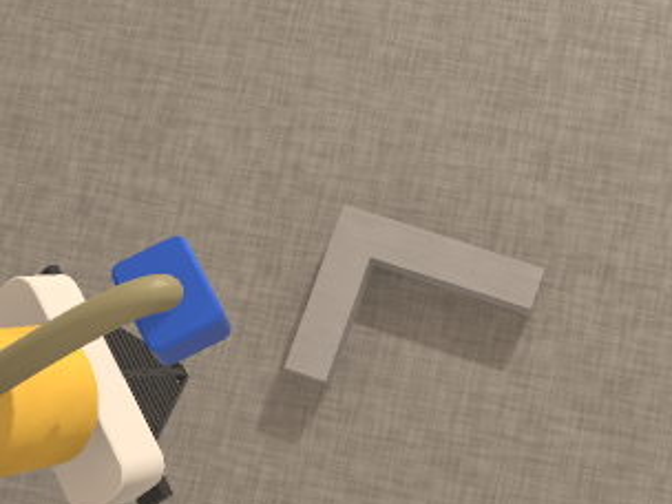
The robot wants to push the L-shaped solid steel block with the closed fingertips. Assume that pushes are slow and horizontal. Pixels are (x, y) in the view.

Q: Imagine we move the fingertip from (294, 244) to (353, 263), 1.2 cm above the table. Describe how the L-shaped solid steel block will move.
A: It slides along with almost no turn.
